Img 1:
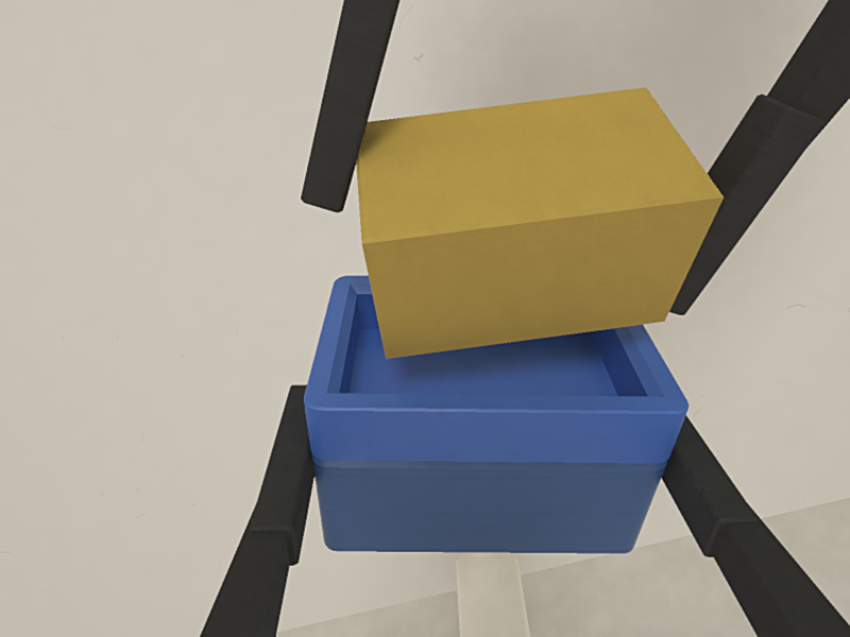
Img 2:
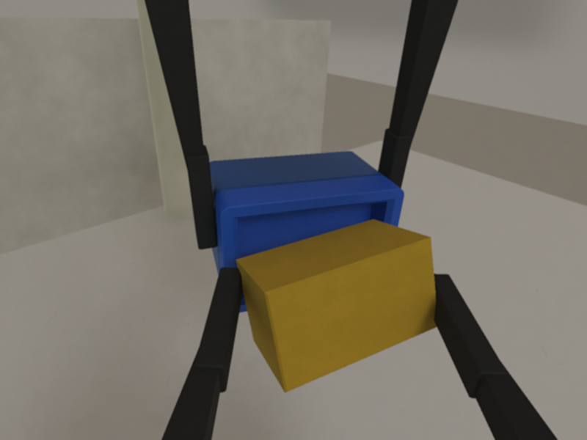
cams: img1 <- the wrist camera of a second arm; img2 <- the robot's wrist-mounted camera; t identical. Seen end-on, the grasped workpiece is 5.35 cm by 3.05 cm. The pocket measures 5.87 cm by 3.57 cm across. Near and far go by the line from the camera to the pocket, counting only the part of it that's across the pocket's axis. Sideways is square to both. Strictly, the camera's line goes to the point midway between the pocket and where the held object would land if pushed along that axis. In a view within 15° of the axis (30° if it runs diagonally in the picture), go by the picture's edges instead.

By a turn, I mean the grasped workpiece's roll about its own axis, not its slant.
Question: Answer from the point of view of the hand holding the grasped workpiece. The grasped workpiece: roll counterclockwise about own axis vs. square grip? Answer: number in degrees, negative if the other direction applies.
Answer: 13
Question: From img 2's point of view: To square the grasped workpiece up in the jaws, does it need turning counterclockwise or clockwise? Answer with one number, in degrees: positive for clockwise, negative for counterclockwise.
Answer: 13
